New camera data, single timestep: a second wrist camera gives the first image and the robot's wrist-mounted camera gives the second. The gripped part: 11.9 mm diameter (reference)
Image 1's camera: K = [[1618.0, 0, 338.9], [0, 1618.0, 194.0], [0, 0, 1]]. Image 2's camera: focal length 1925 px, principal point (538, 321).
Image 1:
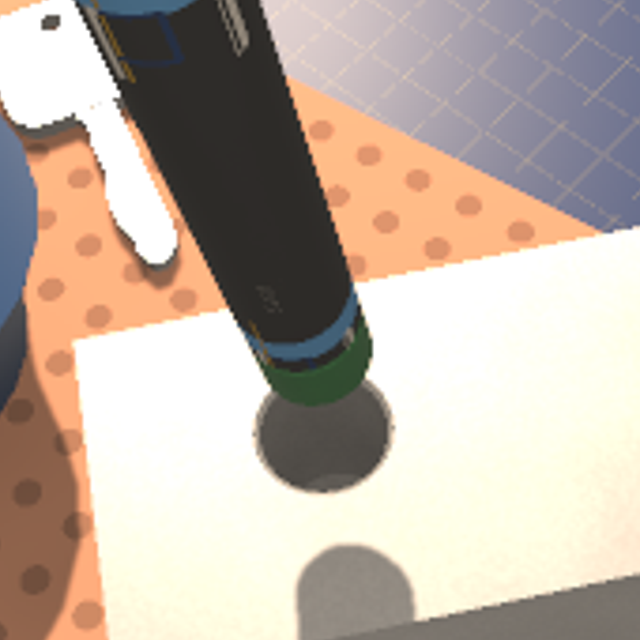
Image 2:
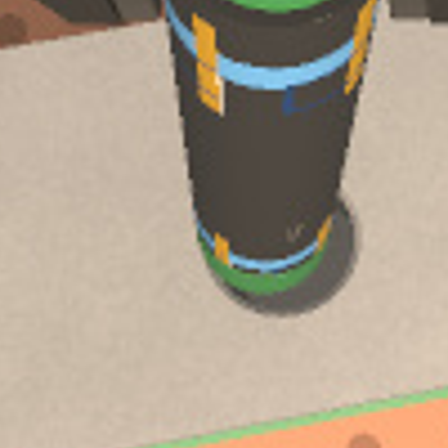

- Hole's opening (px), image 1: (323, 429)
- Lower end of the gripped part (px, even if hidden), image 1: (317, 355)
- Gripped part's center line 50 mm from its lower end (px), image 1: (213, 106)
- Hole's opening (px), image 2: (281, 237)
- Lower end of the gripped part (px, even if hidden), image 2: (263, 230)
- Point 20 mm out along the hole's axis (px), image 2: (265, 218)
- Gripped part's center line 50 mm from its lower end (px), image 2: (268, 83)
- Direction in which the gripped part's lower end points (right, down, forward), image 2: [-0.15, 0.15, 0.98]
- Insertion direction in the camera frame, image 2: [-0.06, 0.04, 1.00]
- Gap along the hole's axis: 16.0 mm
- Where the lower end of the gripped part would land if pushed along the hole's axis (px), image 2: (276, 244)
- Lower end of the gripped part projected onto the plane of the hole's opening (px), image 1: (327, 423)

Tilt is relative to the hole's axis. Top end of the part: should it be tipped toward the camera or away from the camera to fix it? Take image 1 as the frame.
away

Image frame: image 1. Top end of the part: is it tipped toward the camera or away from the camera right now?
toward

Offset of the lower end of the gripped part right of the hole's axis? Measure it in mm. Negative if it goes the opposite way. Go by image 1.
0.6

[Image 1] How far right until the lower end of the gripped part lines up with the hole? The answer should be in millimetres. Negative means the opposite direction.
-0.6

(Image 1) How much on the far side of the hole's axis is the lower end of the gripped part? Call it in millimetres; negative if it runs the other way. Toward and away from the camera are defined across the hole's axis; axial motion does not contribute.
0.6

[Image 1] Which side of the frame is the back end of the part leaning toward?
Left

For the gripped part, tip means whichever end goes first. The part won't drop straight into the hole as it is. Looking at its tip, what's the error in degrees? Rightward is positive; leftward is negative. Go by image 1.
+5.7°
